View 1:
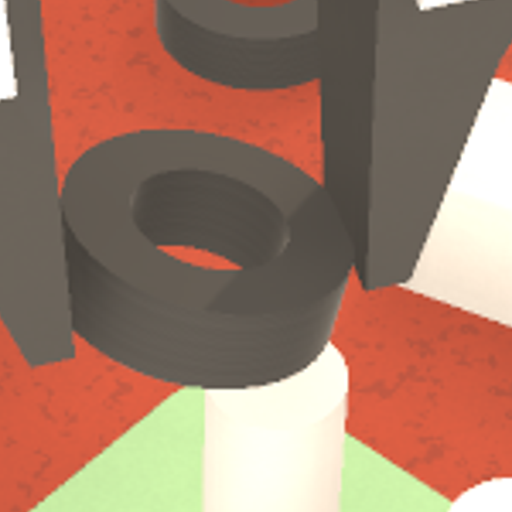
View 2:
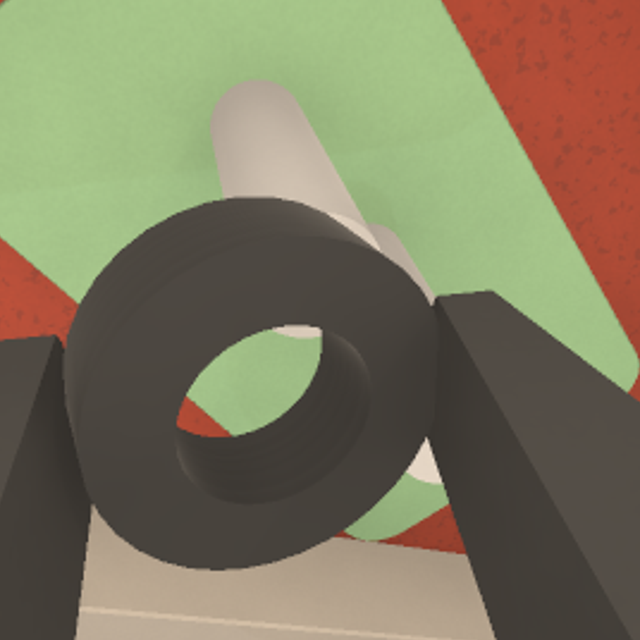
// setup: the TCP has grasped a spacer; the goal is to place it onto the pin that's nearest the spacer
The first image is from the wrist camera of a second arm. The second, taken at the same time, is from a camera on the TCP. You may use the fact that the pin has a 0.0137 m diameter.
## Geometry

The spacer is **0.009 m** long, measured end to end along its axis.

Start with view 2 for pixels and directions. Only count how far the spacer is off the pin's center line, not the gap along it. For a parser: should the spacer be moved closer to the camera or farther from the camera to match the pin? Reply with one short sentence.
It should be moved farther from the camera.

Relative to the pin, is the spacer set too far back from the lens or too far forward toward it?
Too far forward toward the lens, 2.1 mm.

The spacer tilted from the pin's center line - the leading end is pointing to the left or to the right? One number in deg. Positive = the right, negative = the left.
-14

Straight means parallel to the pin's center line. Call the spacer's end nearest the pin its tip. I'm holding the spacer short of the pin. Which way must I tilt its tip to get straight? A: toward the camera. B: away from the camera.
A

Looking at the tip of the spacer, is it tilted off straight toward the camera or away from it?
Away

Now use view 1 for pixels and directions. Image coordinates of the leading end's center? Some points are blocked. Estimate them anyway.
[189, 295]

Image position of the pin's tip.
[276, 376]

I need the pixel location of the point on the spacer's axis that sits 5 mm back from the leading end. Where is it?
[200, 252]

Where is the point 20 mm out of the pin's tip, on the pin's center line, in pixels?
[282, 225]

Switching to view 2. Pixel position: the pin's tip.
[313, 278]

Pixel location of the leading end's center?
[238, 360]

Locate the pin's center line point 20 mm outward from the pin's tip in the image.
[364, 414]

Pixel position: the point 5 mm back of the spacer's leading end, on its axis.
[259, 392]

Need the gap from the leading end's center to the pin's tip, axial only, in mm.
12.4 mm

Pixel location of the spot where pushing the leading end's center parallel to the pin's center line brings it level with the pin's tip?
[225, 282]

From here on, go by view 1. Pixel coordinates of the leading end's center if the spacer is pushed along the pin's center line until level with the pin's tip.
[189, 386]

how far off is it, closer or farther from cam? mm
closer, 1.6 mm

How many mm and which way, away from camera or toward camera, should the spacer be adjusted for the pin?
1.6 mm away from the camera.

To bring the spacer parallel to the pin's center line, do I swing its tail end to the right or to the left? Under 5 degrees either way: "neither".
Left

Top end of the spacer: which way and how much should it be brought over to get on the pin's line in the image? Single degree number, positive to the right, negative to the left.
-11°
